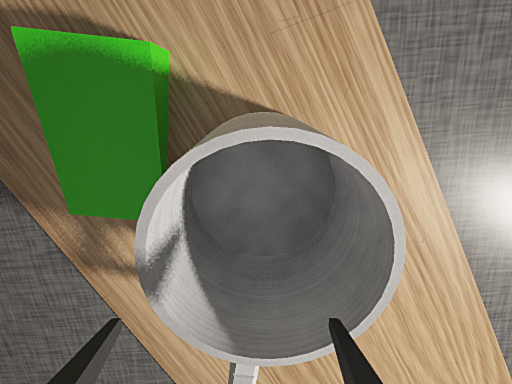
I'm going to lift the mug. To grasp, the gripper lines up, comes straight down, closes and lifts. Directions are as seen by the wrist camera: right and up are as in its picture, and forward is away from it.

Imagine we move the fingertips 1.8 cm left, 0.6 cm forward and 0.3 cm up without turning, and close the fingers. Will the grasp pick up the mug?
Yes.

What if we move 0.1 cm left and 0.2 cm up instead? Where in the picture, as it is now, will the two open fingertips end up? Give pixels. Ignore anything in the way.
(120, 316) and (327, 316)

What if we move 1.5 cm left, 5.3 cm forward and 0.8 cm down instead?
(139, 292) and (275, 292)

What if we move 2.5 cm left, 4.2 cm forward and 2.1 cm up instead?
(110, 240) and (256, 240)
